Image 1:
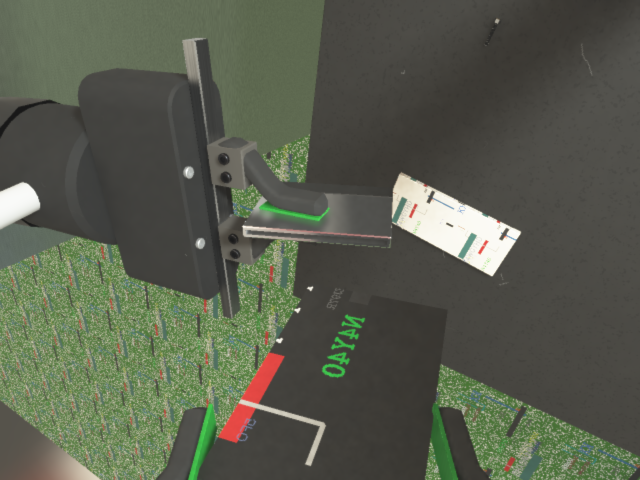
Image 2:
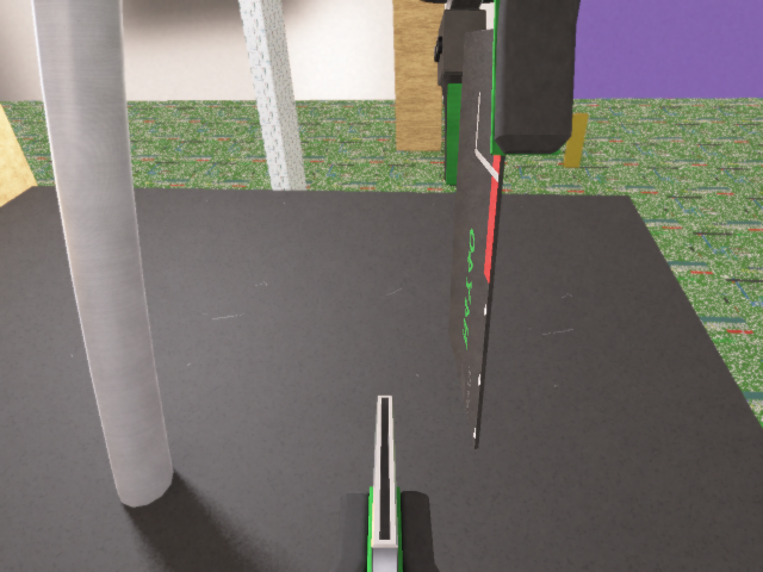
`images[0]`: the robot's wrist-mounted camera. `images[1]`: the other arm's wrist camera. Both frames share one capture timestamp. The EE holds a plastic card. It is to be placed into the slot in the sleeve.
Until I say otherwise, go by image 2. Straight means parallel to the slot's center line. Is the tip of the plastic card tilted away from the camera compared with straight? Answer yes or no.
yes

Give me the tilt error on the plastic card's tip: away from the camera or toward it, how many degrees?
Away from the camera, 9°

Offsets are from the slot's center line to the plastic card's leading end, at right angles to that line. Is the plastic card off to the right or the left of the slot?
It's off to the right.

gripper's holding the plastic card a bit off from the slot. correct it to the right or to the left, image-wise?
to the left

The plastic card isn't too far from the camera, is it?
Yes, it is.

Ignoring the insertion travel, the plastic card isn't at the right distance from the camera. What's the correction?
Bring it closer to the camera.

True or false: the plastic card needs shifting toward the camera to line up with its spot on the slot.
True
